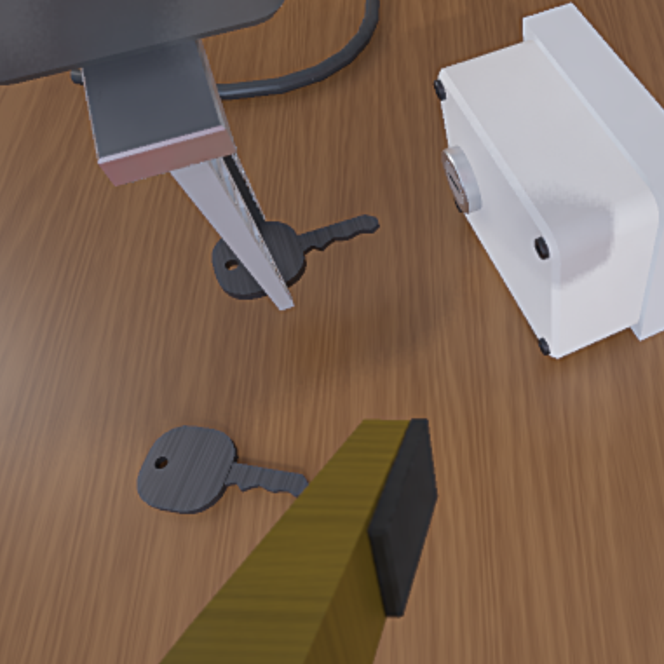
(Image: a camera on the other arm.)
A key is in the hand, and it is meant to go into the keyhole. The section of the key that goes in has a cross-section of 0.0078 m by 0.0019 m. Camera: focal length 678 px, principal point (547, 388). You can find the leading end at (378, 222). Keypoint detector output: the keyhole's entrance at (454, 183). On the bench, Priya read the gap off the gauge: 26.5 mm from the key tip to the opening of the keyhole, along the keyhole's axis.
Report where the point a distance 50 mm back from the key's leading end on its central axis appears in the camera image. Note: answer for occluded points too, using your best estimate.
(217, 272)

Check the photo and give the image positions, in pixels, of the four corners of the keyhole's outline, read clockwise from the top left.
(448, 171), (459, 189), (460, 194), (449, 177)

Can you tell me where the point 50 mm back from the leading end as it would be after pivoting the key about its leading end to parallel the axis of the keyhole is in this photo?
(220, 280)

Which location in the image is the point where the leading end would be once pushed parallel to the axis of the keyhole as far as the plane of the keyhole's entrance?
(455, 193)

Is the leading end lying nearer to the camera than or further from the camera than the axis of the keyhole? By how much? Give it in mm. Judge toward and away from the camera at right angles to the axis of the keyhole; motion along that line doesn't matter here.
Unclear from this view: probably between 6.0 mm nearer and 7.0 mm further. A closer look or another angle would help.

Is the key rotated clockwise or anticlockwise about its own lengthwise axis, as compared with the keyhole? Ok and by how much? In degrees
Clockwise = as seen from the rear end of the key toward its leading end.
Hard to tell from this view: probably between 11° clockwise and 21° anticlockwise. A closer look or another angle would help.

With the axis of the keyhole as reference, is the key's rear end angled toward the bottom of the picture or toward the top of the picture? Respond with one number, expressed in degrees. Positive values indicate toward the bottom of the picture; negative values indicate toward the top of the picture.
-3
